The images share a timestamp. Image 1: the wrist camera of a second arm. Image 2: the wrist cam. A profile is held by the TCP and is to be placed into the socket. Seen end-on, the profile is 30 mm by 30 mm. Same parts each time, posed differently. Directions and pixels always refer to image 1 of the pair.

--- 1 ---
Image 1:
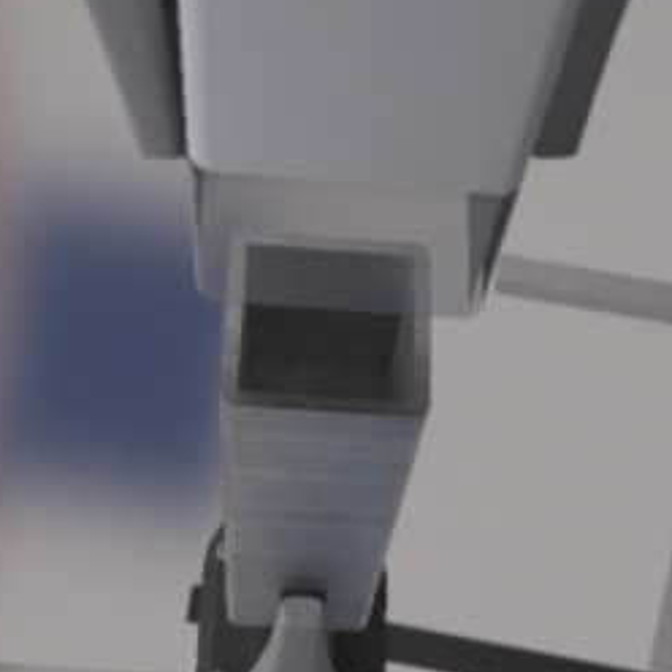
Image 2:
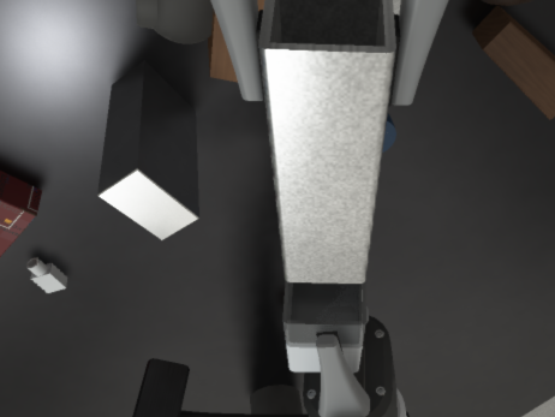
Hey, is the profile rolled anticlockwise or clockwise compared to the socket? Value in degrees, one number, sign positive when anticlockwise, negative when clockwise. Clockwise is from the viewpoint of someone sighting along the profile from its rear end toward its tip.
0
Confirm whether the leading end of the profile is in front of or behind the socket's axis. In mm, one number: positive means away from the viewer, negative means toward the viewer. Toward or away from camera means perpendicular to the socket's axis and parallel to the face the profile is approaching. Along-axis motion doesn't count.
0
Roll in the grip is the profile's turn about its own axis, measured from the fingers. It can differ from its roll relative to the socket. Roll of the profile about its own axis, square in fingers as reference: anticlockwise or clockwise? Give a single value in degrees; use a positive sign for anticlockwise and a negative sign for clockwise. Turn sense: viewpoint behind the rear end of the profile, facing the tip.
0
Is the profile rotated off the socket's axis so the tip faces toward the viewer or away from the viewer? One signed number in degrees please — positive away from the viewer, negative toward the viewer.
0
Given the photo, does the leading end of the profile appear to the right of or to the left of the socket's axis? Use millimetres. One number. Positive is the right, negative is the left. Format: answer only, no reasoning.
0
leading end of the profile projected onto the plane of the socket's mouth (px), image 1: (344, 191)
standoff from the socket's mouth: 29 mm

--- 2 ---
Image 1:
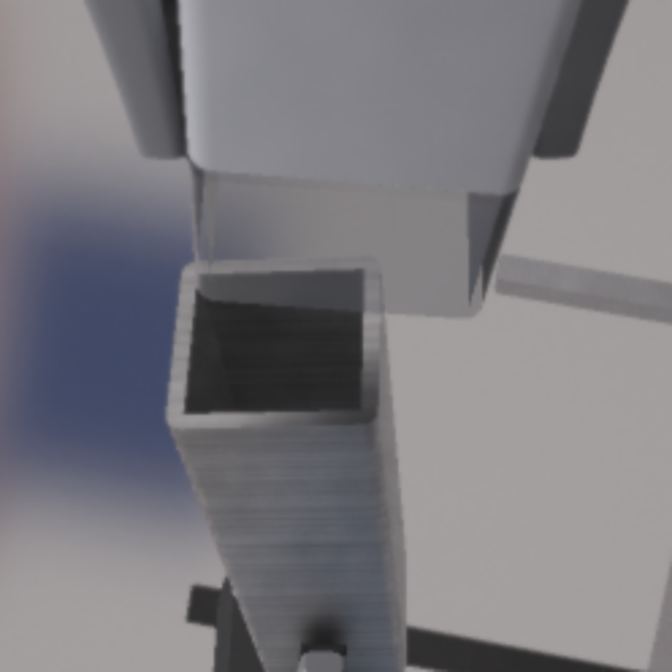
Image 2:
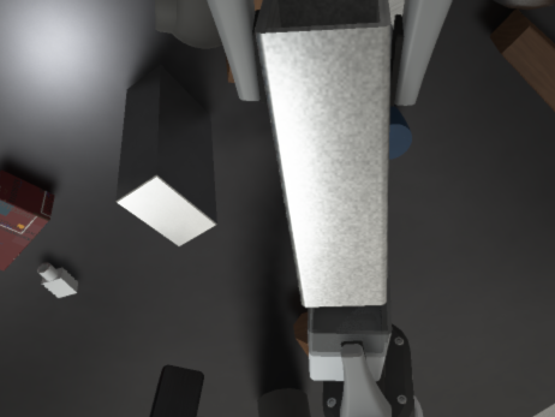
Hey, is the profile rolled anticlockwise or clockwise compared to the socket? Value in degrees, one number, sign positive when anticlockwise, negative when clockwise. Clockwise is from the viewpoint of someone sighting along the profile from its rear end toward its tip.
0
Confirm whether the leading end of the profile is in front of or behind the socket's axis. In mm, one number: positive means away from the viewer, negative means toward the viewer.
-4
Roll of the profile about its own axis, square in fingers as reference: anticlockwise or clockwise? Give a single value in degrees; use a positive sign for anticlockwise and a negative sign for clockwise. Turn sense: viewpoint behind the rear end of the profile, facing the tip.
0
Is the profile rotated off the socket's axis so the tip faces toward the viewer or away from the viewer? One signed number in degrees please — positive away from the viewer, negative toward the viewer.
5
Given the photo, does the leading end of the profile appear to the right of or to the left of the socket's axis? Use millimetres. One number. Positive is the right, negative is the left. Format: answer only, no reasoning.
-7
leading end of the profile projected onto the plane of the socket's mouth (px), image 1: (282, 209)
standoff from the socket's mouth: 29 mm

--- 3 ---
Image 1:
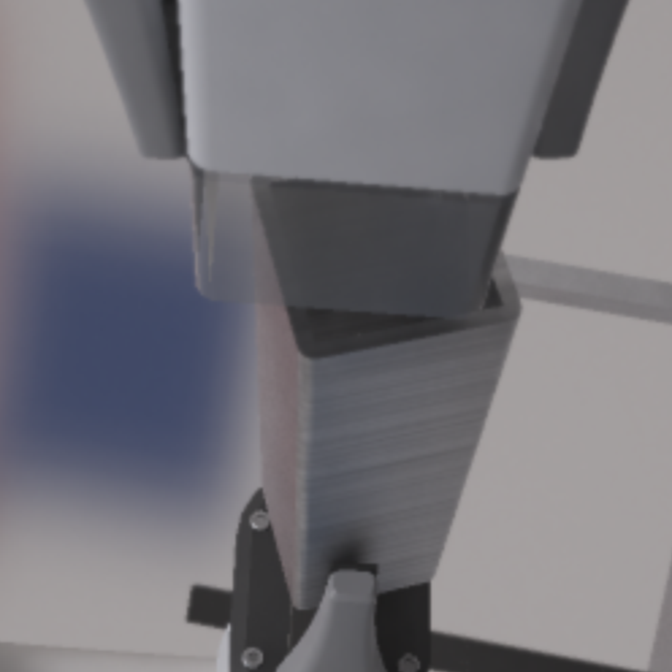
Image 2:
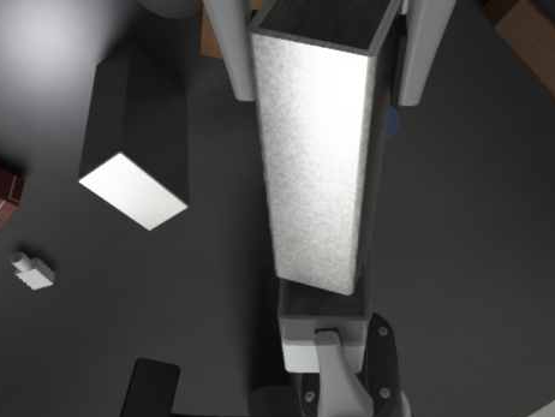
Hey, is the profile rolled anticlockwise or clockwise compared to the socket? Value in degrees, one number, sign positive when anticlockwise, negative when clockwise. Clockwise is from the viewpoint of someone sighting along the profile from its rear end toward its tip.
-16
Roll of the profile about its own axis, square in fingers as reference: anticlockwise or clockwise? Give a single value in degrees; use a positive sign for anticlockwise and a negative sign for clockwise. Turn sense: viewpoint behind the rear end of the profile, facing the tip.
-16
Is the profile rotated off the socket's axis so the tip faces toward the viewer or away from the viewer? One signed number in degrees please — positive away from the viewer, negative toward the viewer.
0
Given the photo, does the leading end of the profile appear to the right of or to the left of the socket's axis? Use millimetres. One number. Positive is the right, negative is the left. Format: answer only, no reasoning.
6
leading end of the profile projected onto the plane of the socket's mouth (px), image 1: (392, 197)
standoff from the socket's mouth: 9 mm

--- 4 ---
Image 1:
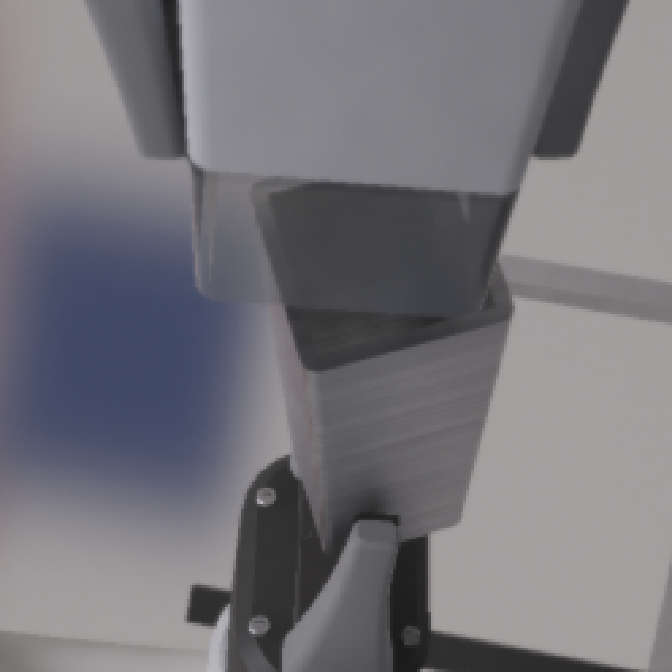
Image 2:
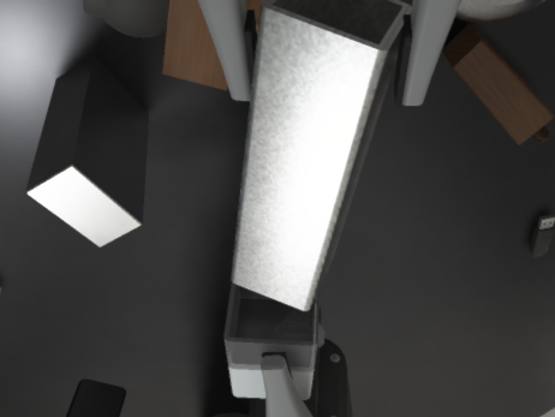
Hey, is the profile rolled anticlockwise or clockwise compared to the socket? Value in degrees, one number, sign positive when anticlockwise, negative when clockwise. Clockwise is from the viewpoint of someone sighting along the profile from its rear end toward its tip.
-18
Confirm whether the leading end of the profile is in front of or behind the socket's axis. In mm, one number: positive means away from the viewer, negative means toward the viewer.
4
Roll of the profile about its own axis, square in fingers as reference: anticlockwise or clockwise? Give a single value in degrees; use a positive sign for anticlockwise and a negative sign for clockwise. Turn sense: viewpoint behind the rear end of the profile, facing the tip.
-17
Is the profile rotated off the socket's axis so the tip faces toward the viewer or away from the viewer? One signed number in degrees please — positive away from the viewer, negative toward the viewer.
-7
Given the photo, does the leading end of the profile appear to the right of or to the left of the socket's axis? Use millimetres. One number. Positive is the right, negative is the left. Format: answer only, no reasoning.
6
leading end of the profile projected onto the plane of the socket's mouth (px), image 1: (393, 176)
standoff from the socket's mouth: 15 mm

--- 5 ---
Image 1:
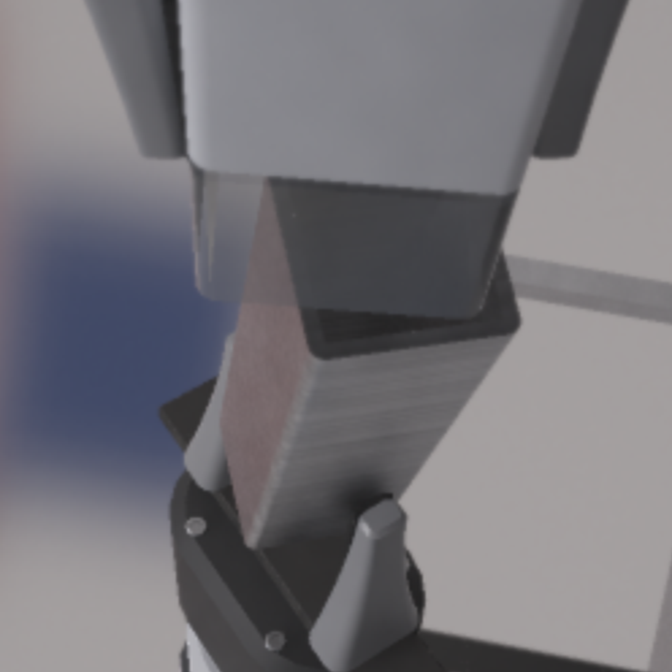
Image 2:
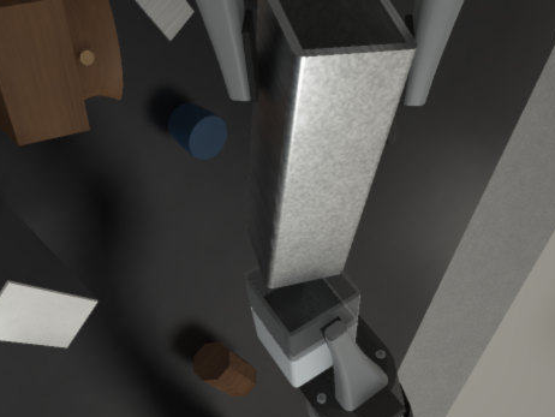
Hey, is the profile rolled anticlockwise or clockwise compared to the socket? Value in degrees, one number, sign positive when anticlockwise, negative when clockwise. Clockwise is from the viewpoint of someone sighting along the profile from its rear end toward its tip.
-15
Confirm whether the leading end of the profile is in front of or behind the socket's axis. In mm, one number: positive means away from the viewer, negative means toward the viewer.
3
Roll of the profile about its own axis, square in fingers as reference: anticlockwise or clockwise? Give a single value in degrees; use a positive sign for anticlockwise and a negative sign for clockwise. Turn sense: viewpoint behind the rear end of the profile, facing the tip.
21
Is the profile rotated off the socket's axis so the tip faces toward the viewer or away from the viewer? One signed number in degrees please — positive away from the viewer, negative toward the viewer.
-7
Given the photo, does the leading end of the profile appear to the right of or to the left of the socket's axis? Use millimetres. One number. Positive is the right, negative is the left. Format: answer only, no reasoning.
8
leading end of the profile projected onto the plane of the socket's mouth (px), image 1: (406, 181)
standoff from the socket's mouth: 13 mm

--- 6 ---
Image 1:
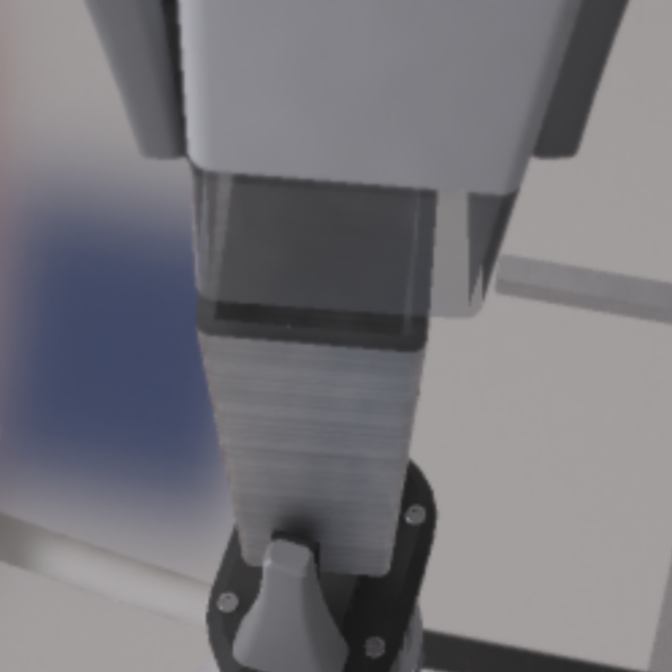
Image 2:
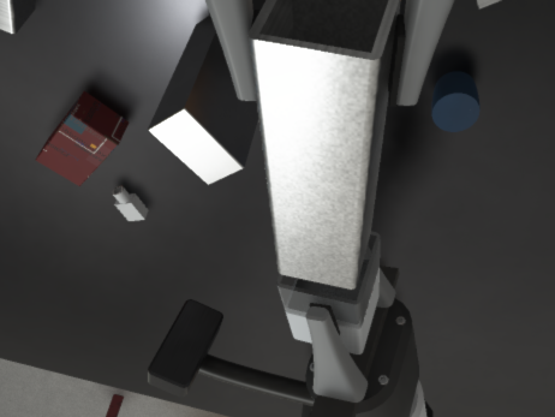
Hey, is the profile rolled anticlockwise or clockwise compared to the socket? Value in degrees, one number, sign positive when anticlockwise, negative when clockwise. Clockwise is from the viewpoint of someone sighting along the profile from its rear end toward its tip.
3
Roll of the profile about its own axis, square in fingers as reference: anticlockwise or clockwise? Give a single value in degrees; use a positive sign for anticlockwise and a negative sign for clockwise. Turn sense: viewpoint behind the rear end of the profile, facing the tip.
-13
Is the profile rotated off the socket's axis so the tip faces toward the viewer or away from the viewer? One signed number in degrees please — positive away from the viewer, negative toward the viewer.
-4
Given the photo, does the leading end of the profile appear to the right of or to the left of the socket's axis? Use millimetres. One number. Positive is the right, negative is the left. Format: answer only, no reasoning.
-2
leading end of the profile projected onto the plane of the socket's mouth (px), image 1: (325, 190)
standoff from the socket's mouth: 10 mm
